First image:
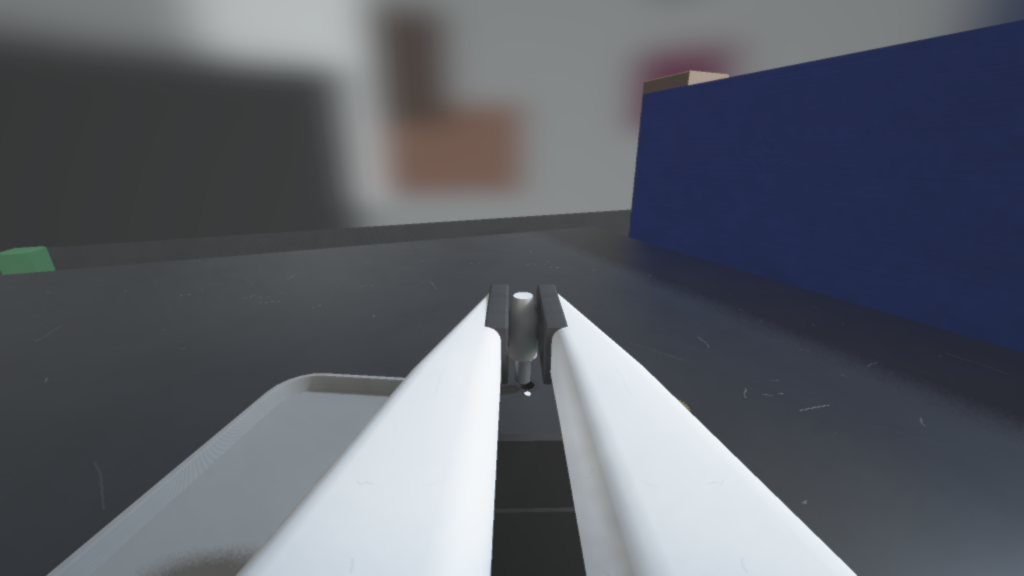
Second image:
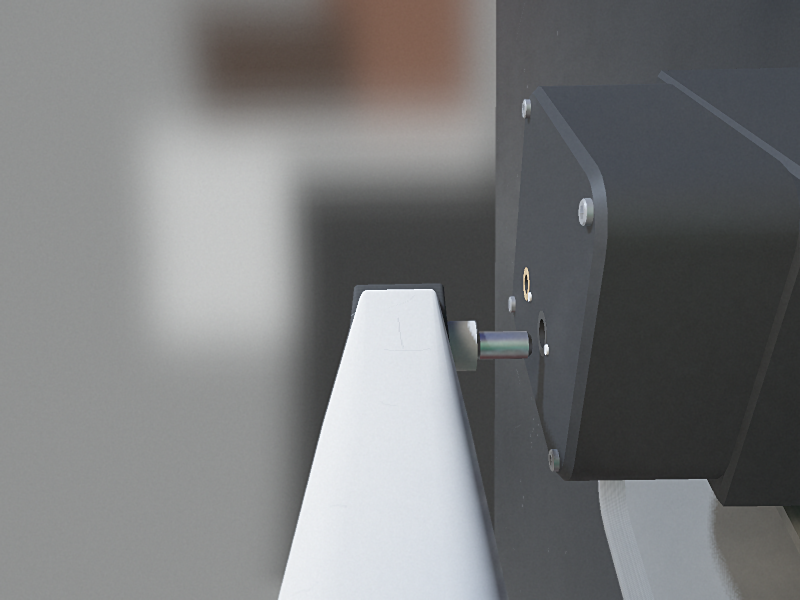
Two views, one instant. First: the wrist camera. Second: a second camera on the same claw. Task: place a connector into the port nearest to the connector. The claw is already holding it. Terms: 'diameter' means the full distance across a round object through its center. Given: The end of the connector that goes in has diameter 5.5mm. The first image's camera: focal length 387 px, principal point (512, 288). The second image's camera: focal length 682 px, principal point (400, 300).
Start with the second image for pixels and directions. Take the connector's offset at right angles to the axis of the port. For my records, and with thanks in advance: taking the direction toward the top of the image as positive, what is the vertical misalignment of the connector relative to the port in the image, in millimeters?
-2.2 mm

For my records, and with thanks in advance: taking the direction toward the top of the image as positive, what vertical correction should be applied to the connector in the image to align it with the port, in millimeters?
+2.2 mm
